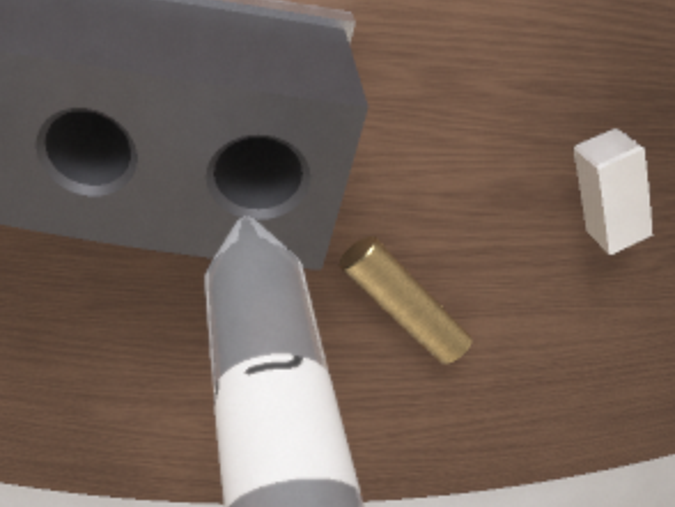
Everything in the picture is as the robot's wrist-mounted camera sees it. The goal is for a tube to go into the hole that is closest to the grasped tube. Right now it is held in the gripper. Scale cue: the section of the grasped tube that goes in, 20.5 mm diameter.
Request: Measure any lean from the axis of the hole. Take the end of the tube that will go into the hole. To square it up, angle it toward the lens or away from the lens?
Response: Toward the lens
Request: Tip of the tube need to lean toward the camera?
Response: Yes
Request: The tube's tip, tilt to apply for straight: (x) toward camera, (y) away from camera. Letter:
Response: x
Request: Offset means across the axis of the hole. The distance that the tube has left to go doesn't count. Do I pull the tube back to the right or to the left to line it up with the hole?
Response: right
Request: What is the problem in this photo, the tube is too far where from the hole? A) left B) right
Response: A
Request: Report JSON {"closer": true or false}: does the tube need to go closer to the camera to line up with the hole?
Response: {"closer": true}
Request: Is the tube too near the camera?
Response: No
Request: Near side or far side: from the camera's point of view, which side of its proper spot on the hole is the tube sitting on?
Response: Far side
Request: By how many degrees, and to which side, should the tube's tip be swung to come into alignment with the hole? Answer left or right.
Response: 5.3 degrees, right
